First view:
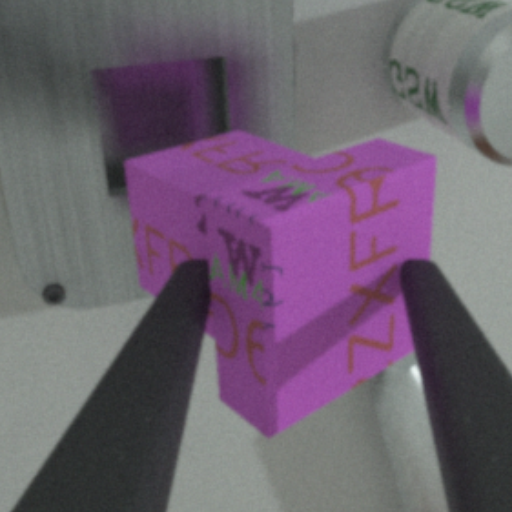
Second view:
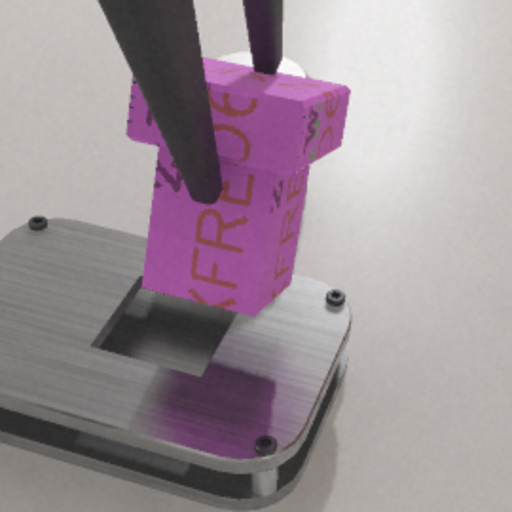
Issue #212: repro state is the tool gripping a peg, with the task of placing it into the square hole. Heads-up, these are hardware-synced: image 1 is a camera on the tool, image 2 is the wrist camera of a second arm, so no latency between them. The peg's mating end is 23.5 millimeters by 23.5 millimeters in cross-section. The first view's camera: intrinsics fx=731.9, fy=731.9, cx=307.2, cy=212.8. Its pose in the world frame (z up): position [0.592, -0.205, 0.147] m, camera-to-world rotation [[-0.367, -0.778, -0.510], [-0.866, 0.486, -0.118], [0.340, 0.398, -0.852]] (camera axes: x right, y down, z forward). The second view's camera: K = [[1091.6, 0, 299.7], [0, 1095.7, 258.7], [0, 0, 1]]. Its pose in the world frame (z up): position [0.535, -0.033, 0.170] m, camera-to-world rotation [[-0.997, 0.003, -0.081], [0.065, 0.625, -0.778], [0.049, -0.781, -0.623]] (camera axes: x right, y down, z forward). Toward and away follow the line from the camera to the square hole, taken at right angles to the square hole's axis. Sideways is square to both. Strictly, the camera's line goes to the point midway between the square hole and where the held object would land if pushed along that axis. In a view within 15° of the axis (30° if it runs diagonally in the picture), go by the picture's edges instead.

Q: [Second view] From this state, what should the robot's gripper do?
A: Tilt the peg's back end 8 deg to the left and 21 deg toward the viewer, pivoting on its tip. Shift the peg 10 mm to the left and 4 mm away from the viewer. Then slide it straight in.
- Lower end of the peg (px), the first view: [190, 206]
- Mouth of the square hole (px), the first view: [166, 127]
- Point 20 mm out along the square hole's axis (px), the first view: [188, 163]
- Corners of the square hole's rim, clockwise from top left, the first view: [90, 69], [226, 56], [234, 178], [108, 197]
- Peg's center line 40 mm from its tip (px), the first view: [347, 289]
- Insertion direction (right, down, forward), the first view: [-0.34, -0.40, 0.85]
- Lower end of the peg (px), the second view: [219, 285]
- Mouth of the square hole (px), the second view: [168, 323]
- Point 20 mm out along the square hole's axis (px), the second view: [166, 248]
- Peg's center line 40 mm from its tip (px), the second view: [246, 89]
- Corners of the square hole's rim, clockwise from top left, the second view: [140, 275], [243, 301], [200, 376], [89, 346]
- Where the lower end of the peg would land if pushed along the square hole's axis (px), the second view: [218, 333]
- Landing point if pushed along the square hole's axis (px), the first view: [176, 180]
